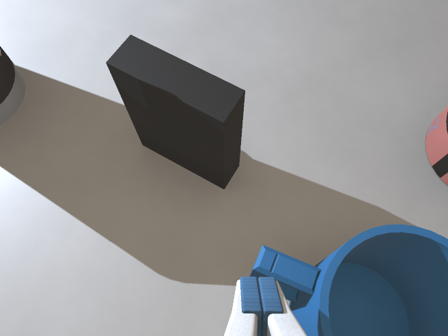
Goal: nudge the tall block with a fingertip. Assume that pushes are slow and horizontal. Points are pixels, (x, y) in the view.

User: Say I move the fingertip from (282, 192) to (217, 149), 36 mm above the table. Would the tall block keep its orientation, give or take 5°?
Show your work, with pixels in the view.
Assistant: In the view, it goes mostly left.
The center of mass is at (184, 123). Projected to the push's height, it's at (185, 128).
The push's line passes through the center of mass.
Pushing left, through the center of mass, slides it with almost no turn.
Answer: Yes.
